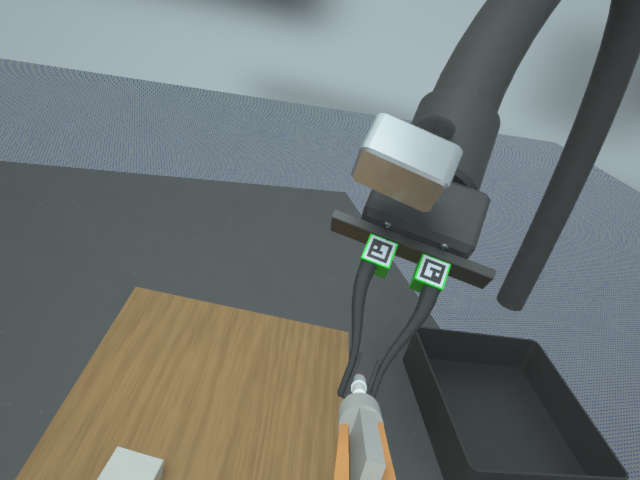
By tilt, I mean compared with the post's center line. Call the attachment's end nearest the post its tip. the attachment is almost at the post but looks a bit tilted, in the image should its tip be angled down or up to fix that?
its tip should be angled down.

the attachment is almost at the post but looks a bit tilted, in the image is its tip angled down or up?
its tip is angled up.

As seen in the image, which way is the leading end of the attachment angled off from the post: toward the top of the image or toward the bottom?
top

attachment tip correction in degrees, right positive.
1.8

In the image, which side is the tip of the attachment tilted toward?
Left

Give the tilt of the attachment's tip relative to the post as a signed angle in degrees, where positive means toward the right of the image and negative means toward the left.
-1.8°

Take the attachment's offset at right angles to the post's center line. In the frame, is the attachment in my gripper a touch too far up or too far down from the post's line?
up
